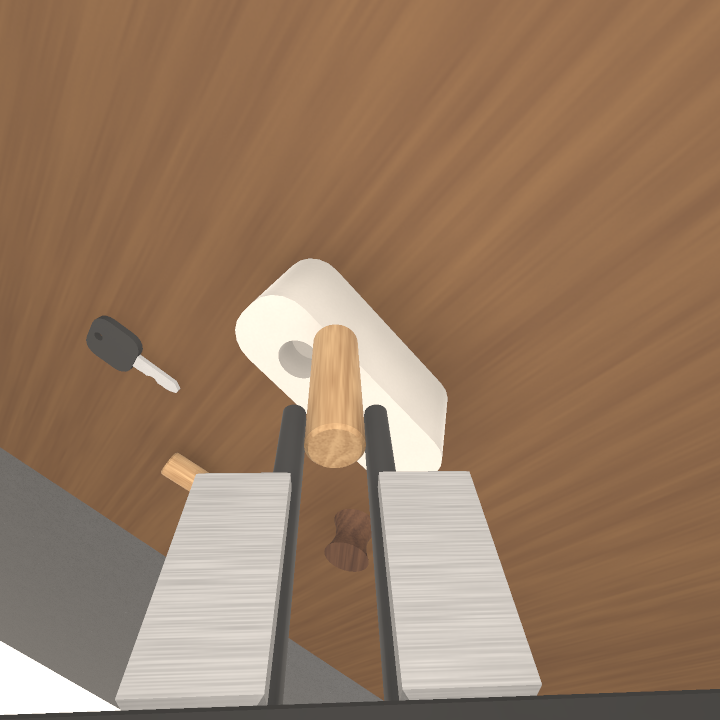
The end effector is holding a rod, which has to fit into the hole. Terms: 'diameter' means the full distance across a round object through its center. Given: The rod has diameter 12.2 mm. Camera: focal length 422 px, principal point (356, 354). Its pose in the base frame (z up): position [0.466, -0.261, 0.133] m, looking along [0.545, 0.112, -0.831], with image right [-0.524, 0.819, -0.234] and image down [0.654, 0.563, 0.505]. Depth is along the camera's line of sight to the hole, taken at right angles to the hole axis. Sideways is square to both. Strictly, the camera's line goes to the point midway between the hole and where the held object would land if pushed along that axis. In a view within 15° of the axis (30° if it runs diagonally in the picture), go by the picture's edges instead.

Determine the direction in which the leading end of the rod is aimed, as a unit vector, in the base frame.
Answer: [0.12, -0.24, -0.96]
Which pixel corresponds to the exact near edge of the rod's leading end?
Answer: (344, 327)
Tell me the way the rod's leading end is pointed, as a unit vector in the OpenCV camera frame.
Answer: [-0.04, -0.54, 0.84]
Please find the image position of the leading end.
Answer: (335, 342)
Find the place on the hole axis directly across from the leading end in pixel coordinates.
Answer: (295, 364)
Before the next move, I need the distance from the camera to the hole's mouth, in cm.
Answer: 12.8 cm
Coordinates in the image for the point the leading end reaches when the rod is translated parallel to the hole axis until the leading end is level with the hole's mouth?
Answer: (338, 337)
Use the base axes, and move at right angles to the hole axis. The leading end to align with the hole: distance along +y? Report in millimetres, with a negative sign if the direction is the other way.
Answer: -5.5
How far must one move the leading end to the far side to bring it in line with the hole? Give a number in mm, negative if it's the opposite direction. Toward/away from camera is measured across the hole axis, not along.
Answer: 14.2
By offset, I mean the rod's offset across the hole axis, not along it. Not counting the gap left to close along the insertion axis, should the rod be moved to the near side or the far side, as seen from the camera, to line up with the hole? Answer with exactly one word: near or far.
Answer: far
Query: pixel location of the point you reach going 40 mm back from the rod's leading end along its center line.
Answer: (335, 447)
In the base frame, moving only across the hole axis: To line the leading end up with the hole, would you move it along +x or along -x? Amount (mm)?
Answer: +x, 14.5 mm
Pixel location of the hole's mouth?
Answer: (299, 359)
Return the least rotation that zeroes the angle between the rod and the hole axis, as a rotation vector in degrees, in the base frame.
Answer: [14, 7, 0]
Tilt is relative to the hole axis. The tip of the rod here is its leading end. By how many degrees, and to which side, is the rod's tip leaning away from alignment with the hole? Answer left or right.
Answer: 14 degrees, left
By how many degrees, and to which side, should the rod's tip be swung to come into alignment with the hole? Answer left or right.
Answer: 14 degrees, right
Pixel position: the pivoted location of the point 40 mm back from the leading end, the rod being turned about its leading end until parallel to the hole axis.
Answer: (280, 439)
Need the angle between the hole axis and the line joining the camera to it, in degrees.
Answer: 38°
